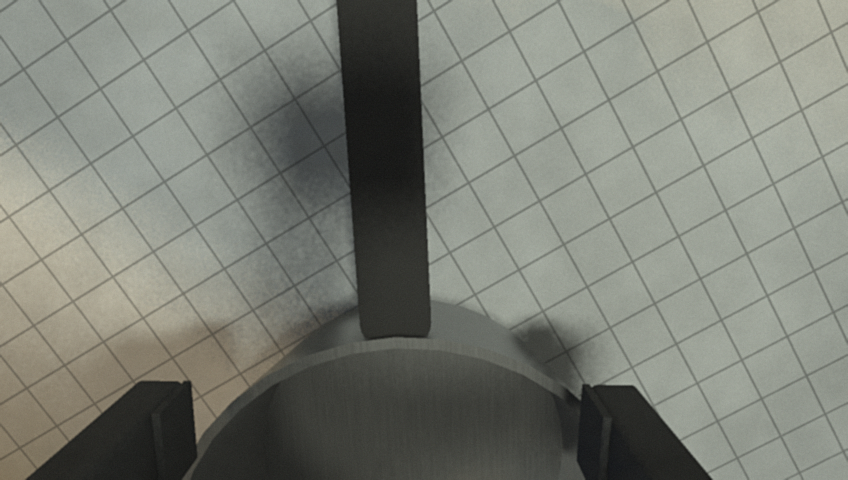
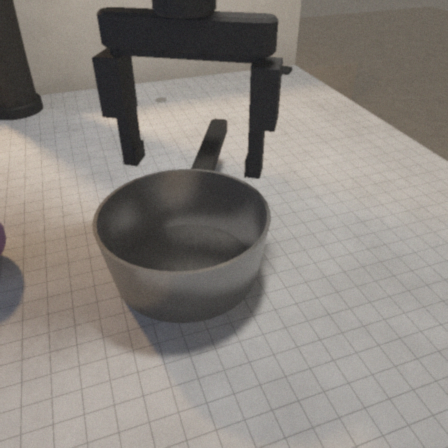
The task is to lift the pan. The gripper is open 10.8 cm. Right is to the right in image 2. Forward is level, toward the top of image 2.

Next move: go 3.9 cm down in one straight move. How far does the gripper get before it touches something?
About 1.5 cm
